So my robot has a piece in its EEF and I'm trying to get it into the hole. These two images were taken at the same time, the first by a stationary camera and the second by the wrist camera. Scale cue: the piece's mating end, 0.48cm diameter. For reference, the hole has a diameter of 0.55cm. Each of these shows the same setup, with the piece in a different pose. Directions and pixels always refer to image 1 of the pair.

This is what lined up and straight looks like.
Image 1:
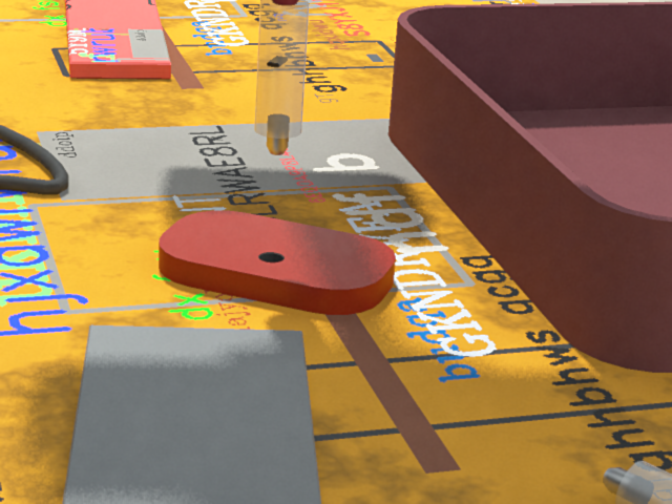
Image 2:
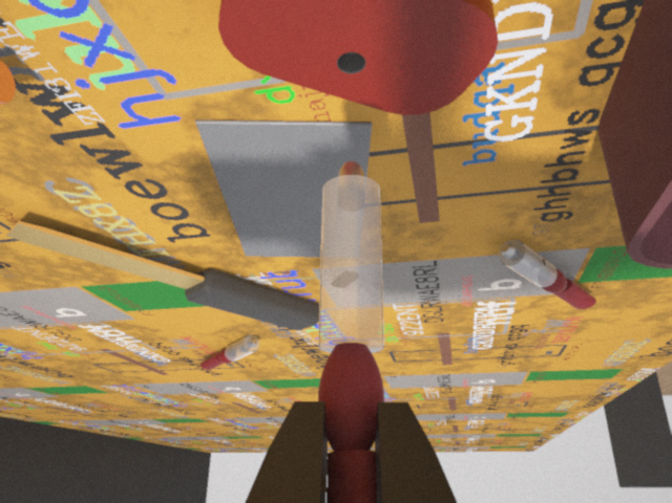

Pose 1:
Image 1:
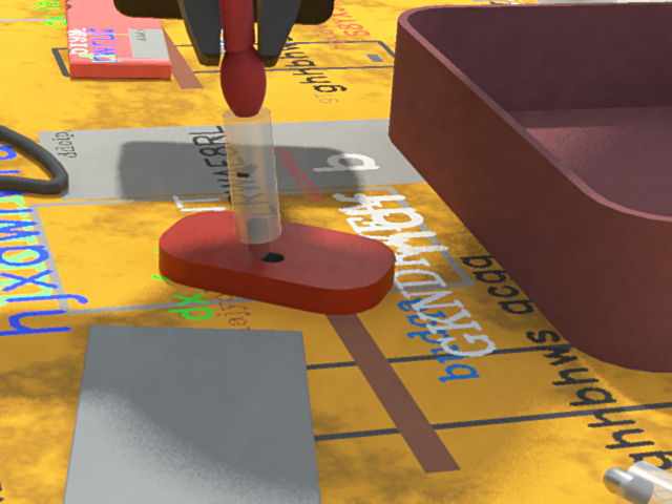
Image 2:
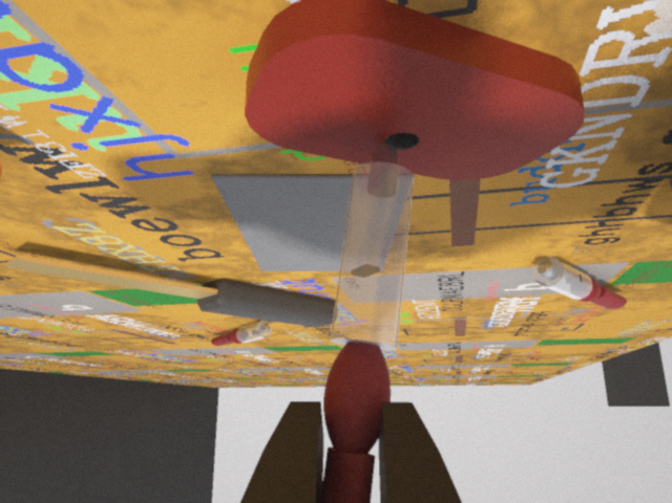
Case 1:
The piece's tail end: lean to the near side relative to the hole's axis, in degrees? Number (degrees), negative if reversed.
+1
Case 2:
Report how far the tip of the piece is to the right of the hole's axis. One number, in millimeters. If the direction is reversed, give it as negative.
-3
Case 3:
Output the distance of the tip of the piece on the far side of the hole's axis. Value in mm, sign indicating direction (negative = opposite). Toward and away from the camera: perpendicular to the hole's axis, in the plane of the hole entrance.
-1
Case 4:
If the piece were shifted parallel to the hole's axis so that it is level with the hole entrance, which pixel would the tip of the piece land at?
(260, 258)
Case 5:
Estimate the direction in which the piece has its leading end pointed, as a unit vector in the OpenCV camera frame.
[0.07, 0.91, 0.42]

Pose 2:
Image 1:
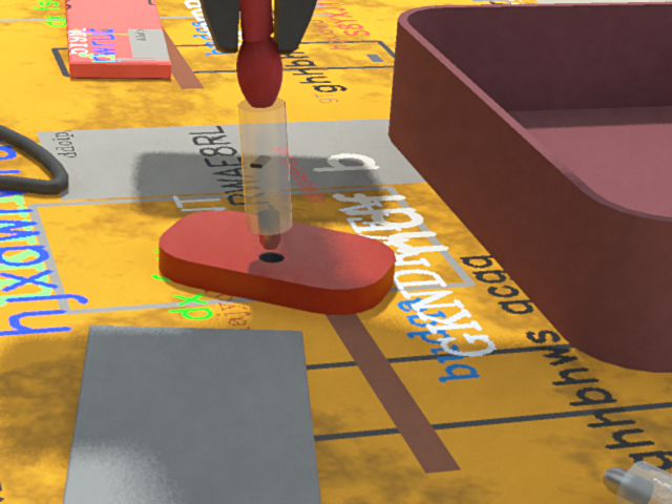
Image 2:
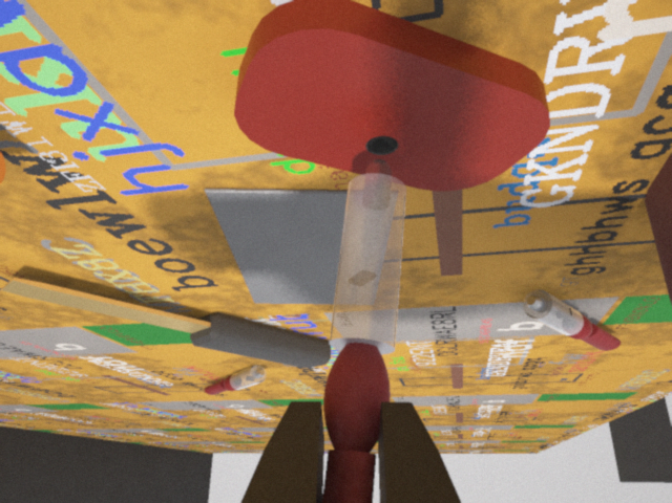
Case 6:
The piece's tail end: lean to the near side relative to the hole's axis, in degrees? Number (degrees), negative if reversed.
+1
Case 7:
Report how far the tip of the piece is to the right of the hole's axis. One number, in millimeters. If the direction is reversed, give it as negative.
0
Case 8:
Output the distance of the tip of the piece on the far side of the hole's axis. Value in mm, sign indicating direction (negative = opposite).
-1
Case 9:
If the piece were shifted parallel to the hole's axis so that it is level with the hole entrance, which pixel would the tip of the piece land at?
(269, 259)
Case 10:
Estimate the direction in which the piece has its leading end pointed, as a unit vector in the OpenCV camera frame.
[0.04, 0.91, 0.42]

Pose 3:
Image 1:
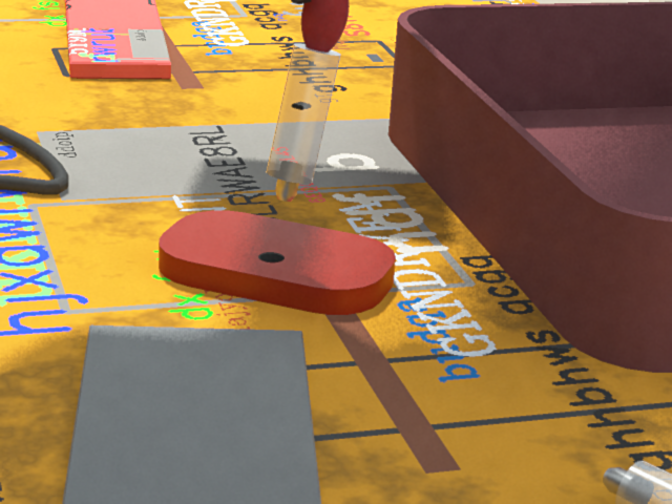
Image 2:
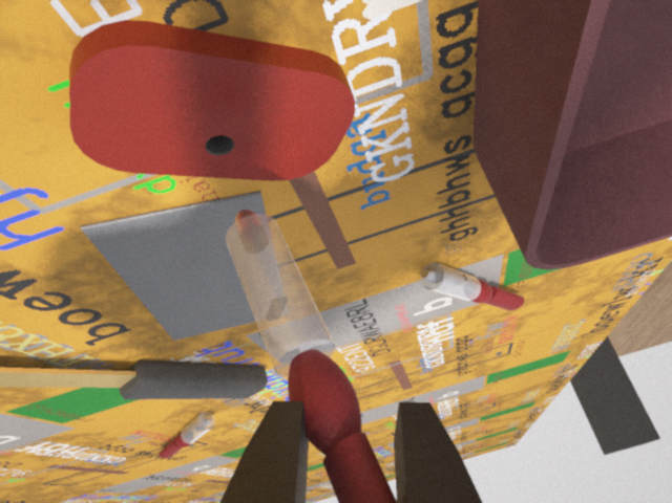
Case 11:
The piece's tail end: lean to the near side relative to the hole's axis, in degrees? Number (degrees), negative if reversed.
-10
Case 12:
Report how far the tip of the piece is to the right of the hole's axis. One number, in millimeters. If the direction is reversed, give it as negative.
+2
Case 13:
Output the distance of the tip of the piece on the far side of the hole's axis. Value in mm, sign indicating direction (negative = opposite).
-3
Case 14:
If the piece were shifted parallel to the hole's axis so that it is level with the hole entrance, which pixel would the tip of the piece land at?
(280, 264)
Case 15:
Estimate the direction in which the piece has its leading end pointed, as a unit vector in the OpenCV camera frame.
[-0.22, 0.95, 0.24]

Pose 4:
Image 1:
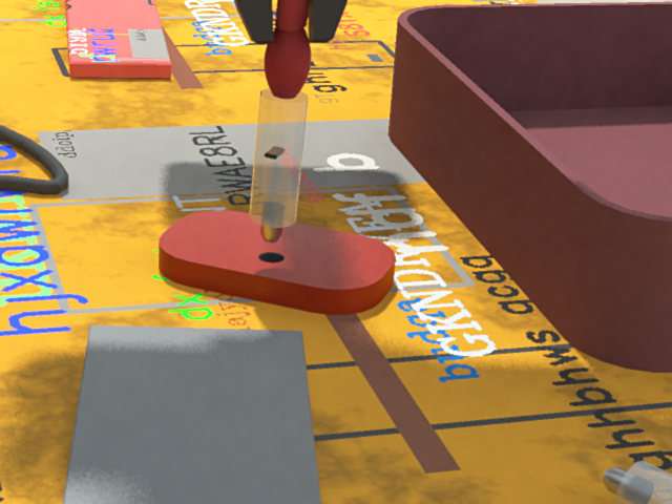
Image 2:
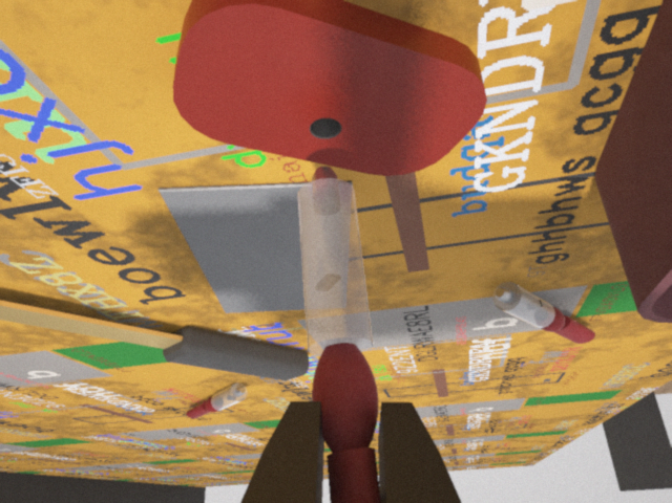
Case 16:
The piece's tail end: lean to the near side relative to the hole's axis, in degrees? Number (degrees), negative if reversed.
0
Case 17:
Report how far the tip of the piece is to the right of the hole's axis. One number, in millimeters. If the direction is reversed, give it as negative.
0
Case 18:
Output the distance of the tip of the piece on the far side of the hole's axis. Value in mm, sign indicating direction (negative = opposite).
-5
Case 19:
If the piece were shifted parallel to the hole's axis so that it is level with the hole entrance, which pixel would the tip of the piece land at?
(269, 265)
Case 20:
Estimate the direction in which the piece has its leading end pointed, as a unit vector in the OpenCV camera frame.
[-0.10, 0.91, 0.40]
